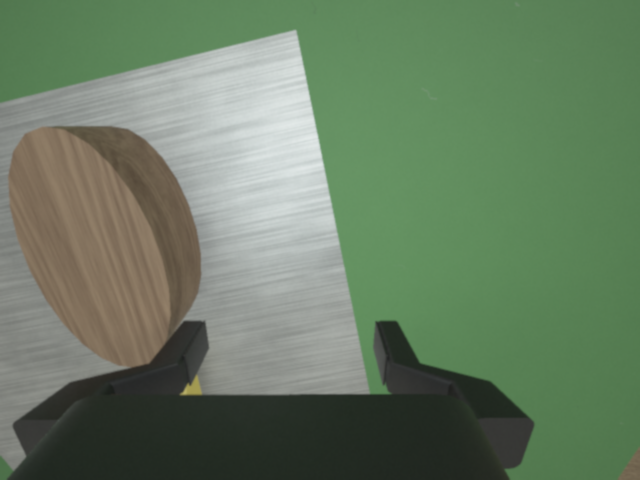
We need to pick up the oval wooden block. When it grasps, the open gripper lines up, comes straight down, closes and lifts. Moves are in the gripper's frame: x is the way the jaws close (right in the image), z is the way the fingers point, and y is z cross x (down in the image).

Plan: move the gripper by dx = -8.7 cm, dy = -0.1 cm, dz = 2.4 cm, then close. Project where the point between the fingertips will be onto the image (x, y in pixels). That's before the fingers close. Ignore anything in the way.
[112, 300]

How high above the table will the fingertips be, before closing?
3.4 cm

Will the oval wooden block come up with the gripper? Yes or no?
Yes
